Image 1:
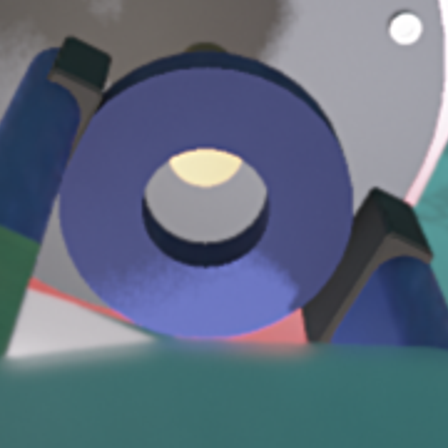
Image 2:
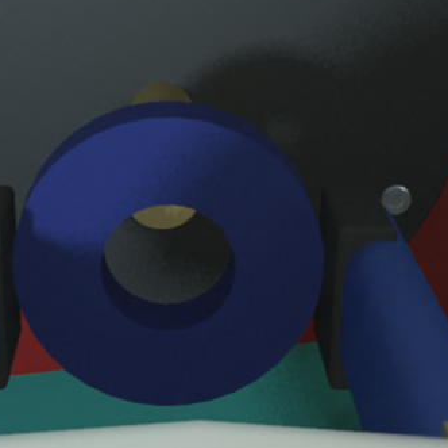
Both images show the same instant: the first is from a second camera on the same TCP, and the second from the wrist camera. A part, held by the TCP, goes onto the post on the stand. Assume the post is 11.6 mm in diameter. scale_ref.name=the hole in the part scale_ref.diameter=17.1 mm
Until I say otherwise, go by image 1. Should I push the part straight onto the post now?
Yes. It's lined up and straight, so slide it straight on.
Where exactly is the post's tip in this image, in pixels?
[205, 150]
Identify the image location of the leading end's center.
[205, 186]
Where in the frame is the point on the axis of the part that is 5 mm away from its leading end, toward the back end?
[205, 200]
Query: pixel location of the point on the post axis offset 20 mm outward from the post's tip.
[206, 201]
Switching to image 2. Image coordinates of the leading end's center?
[167, 244]
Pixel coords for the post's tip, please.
[162, 191]
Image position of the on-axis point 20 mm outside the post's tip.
[162, 241]
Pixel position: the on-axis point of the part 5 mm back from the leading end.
[167, 259]
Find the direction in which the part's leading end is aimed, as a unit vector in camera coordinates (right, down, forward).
[0.00, -0.38, 0.92]
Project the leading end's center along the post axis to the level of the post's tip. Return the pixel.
[166, 199]
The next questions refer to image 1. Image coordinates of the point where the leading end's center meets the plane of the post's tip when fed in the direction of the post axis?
[205, 142]
